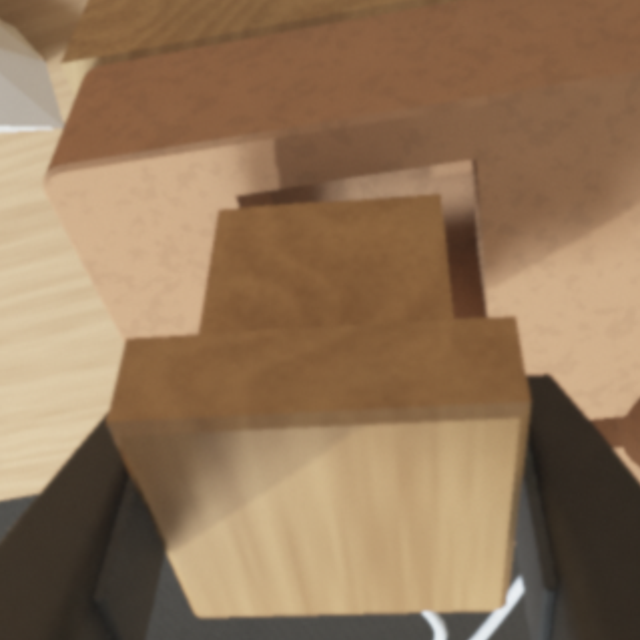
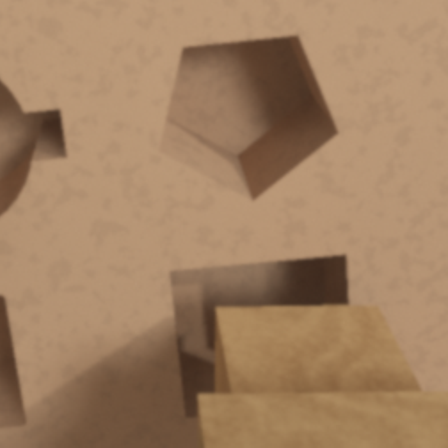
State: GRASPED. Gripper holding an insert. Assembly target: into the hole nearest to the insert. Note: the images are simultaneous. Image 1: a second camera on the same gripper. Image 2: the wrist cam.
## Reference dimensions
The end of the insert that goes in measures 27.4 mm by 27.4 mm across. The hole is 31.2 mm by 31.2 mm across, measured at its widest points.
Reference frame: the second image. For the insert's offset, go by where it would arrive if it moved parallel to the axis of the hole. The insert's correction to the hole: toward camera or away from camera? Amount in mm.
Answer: Toward camera, 4.0 mm.
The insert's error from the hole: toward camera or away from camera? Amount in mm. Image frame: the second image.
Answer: Away from camera, 4.0 mm.
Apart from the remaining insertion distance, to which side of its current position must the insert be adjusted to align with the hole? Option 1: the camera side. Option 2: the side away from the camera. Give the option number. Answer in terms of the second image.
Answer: 1
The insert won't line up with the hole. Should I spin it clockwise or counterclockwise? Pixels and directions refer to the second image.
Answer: Spin it 5° counterclockwise.
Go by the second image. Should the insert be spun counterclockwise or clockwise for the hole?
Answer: Counterclockwise
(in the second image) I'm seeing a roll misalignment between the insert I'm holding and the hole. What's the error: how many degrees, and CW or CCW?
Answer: 5° CW
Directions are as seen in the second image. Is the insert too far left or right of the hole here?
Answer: right
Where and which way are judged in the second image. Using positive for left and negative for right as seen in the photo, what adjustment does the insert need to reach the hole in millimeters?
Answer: +3.4 mm
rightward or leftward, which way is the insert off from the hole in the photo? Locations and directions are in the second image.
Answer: rightward
